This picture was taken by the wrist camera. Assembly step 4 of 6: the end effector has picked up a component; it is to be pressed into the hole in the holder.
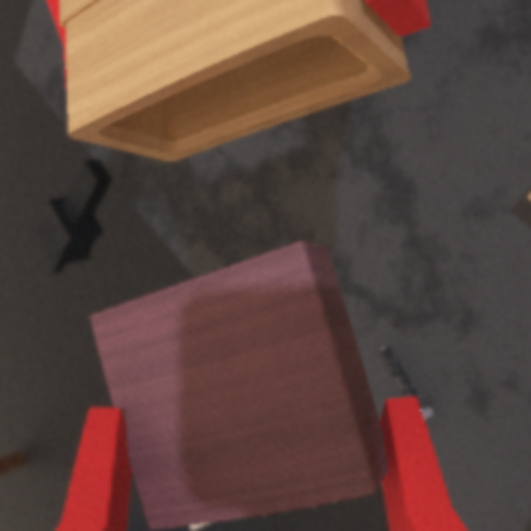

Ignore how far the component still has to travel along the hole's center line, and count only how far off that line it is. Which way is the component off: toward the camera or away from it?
Away from the camera, 12.9 mm.
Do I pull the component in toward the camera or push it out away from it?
Pull it in toward the camera, 12.9 mm.
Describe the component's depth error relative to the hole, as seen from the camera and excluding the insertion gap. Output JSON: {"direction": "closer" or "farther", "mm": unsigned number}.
{"direction": "farther", "mm": 12.9}
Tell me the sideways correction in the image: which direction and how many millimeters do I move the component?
Right, 9.3 mm
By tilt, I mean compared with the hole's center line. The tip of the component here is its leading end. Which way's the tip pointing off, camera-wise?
Away from the camera.
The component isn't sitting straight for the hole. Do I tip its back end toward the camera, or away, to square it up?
Away
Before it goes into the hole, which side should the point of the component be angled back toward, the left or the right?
It should be angled back toward the right.
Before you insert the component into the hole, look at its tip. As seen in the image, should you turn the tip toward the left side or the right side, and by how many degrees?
The right side, 9 degrees
